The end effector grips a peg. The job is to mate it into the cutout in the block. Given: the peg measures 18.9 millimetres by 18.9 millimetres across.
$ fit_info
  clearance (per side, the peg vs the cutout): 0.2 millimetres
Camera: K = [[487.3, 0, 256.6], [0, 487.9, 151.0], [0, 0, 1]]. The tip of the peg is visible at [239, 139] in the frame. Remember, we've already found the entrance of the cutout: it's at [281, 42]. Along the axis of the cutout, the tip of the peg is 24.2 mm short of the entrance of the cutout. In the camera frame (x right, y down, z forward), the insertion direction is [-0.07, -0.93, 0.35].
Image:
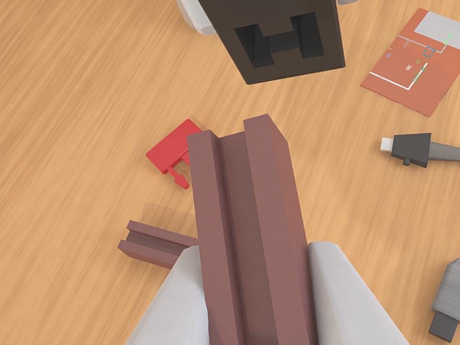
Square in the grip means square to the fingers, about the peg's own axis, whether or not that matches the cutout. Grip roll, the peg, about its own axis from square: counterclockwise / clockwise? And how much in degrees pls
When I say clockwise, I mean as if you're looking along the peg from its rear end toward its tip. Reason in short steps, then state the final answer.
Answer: Across its tip, its midline runs from [202, 149] to [278, 129]
Square in the fingers, that would run from [200, 145] to [279, 133]
So it's rolled about 16° counterclockwise
Final answer: 16° counterclockwise
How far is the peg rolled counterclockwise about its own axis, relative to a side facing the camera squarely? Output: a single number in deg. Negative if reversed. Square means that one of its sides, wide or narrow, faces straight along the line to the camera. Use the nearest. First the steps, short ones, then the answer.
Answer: Across its tip, its midline runs from [202, 149] to [278, 129]
Square to the camera, that would run from [200, 145] to [279, 133]
So it's rolled about 15° counterclockwise
Final answer: 15
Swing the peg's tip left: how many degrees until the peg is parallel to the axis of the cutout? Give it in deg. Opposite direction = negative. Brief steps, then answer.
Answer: Tip at [239, 139]
30 mm back along its center line: [259, 267]
If it were straight, that would be at [247, 269]
The difference has a component of 12.5 px right
At about 4.69 px/mm, that's 12.5 / 4.69 = 2.7 mm
Its rear end leans asin(2.7 / 30) = 5° that way, so its tip points left
Final answer: -5
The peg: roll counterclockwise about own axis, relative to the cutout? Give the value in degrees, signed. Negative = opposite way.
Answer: 3
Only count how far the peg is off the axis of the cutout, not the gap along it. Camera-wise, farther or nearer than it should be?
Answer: Farther
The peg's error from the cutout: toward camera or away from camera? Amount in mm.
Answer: Away from camera, 1.8 mm.
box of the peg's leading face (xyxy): [190, 114, 285, 159]
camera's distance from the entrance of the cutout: 12.4 cm
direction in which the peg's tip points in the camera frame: [-0.15, -0.92, 0.36]
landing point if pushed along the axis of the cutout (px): [234, 50]
